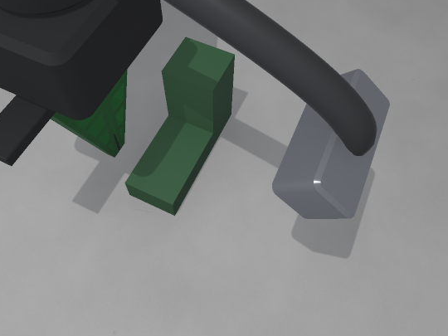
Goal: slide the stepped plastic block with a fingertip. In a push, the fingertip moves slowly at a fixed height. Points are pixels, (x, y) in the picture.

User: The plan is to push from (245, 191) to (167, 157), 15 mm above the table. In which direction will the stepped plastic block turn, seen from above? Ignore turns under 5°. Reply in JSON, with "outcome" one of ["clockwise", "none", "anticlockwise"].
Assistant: {"outcome": "clockwise"}
